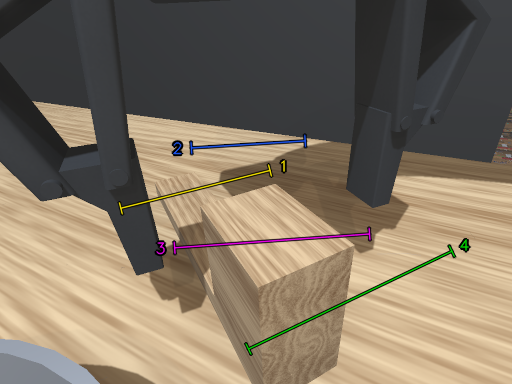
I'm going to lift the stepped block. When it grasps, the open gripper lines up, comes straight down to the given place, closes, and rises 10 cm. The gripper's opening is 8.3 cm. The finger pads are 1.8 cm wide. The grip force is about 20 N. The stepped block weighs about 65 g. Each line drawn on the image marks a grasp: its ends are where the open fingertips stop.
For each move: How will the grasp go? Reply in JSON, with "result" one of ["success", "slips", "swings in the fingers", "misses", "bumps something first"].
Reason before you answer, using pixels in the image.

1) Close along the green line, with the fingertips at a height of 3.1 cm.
Open fingertips: (248, 348) and (451, 251)
Way in: clear.
The fingers overlap it by 2.4 cm from their tips.
Width at the pads: 3.0 cm
Once gripped, the pads press on it about 5° from head-on.
Weight: about 65 g
Center of mass: (236, 255), 4.8 cm horizontally from the middle of where it's gripped
The pads can hold that.
Answer: {"result": "success"}
